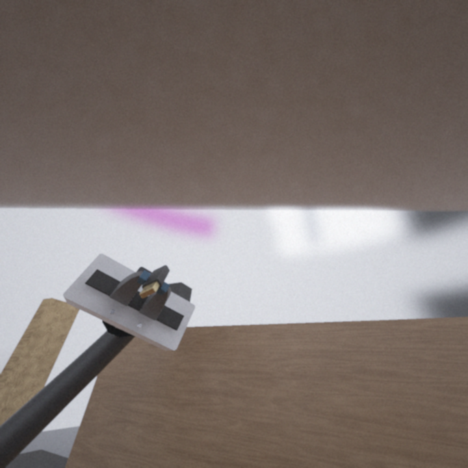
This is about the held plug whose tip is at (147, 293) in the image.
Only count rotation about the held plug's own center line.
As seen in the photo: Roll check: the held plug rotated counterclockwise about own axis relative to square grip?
no

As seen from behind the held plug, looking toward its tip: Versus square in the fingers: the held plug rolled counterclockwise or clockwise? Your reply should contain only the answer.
counterclockwise

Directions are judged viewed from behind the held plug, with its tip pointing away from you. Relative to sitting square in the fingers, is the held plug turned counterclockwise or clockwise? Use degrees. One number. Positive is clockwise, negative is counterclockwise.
-30

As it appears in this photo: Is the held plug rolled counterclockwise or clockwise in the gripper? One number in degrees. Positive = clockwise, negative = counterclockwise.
30
